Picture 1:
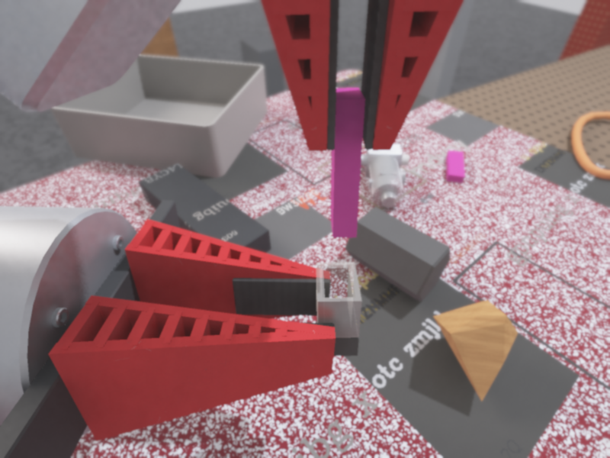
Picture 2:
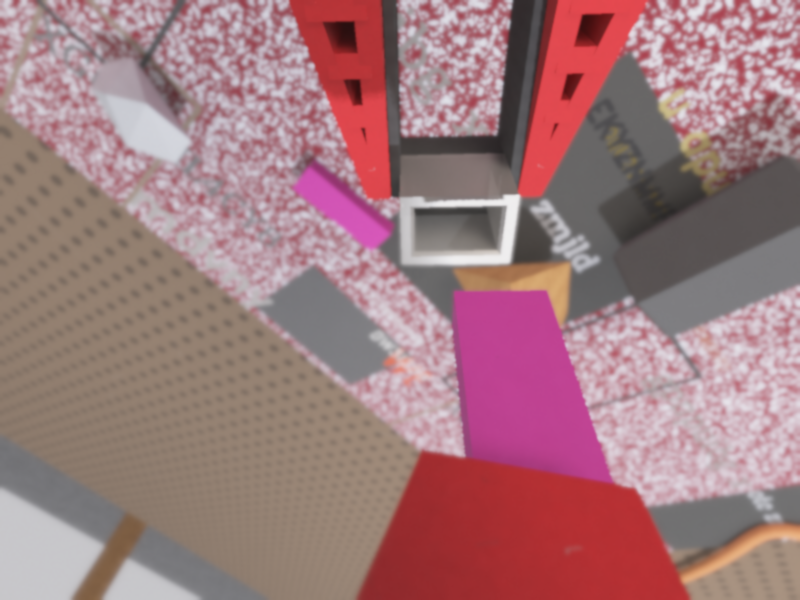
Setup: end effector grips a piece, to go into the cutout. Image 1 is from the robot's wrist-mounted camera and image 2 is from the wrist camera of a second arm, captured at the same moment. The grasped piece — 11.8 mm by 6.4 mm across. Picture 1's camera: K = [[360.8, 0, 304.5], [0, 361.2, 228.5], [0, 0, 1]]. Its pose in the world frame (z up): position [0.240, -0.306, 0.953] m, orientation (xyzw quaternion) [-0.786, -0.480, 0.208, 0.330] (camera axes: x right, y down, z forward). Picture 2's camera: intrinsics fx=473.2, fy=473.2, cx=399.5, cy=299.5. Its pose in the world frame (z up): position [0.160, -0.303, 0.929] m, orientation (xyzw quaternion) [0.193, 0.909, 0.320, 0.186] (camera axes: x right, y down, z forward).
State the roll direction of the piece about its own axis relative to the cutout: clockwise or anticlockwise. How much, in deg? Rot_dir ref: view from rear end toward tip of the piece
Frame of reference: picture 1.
0°
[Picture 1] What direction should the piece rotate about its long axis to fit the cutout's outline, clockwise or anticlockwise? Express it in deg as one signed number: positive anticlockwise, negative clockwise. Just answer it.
0
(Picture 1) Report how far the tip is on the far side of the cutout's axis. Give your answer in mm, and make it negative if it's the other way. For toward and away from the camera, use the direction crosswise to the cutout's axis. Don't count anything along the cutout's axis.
4.2
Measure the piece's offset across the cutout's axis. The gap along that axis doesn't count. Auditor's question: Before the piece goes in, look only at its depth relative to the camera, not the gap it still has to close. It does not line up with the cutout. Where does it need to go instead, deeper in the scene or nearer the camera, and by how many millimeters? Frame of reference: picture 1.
Nearer the camera, 4.2 mm
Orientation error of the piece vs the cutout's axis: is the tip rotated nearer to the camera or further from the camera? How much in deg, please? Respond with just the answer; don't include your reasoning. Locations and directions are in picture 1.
0°
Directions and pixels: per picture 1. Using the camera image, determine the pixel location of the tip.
[342, 226]
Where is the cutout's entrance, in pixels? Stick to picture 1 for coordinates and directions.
[337, 280]
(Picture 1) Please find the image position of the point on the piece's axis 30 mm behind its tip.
[346, 120]
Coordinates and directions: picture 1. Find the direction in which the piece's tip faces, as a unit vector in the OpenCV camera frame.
[0.02, 0.84, 0.54]
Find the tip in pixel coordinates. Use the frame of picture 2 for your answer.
[497, 309]
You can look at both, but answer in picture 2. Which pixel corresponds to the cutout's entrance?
[457, 231]
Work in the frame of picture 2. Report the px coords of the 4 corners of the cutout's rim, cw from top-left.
[414, 210], [503, 208], [497, 252], [414, 253]
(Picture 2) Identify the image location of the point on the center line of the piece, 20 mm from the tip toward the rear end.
[525, 442]
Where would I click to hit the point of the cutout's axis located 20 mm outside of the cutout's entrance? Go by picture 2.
[469, 318]
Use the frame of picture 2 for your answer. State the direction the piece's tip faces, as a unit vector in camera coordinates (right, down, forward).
[0.01, -0.65, 0.76]
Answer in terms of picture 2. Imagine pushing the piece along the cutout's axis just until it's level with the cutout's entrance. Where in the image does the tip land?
[482, 239]
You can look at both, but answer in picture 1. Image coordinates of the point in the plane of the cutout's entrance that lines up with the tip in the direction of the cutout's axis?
[341, 271]
